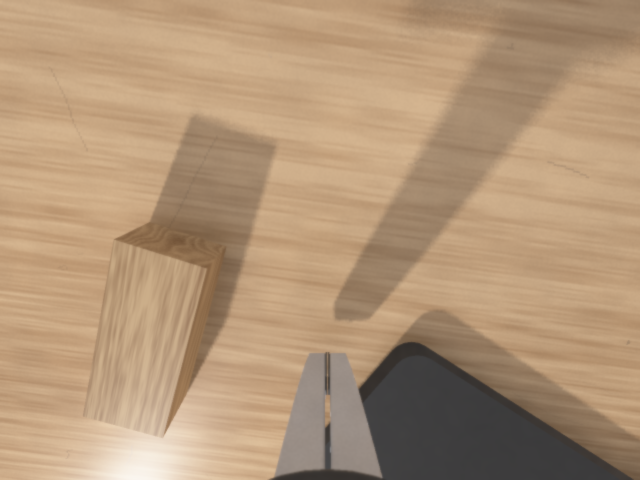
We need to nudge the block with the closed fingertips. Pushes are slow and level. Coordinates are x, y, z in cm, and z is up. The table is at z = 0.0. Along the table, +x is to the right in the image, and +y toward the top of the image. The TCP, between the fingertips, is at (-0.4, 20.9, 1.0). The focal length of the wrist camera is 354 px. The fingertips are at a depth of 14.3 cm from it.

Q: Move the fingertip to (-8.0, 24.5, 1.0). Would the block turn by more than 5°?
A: Yes

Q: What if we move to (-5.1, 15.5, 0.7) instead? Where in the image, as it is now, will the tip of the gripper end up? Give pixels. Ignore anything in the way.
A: (224, 456)

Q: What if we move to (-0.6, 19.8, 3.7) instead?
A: (320, 435)
